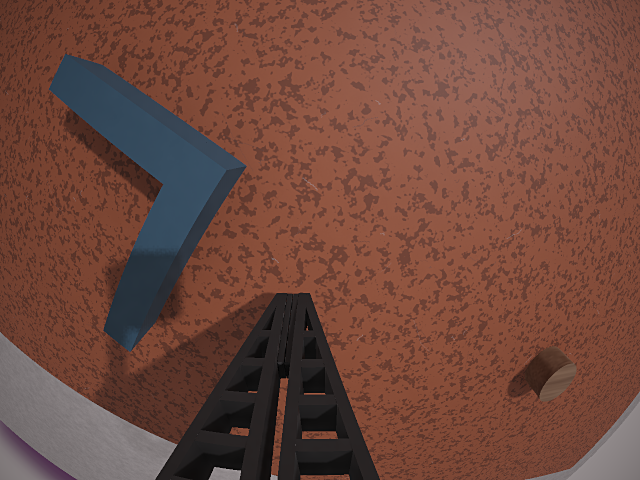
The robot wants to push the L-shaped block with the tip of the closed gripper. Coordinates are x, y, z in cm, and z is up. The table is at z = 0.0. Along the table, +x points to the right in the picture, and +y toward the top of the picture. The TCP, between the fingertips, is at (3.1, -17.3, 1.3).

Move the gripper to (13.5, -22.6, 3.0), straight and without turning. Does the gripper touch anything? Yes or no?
No
